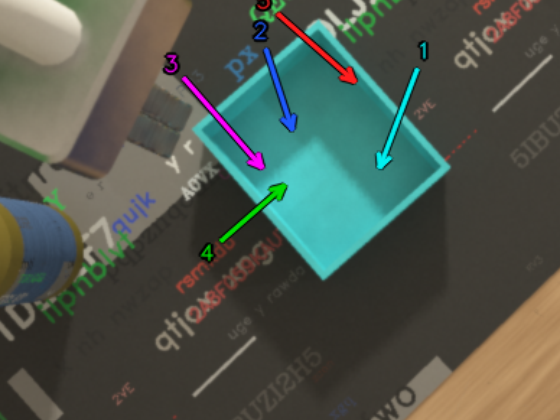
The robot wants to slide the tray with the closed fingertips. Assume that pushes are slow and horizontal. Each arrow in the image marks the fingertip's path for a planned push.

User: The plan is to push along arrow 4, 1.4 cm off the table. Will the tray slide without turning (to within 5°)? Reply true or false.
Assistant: true
